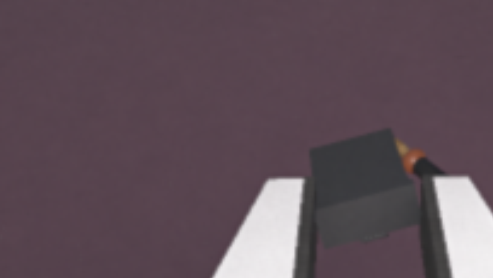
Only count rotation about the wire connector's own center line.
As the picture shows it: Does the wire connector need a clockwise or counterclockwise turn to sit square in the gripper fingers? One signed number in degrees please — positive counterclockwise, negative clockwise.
-13

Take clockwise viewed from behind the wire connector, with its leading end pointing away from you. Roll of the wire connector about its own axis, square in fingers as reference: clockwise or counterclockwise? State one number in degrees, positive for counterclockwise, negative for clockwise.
13

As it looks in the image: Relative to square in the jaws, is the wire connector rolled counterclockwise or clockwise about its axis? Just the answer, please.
Counterclockwise

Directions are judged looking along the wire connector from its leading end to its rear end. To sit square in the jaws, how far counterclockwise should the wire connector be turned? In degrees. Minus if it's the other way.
13
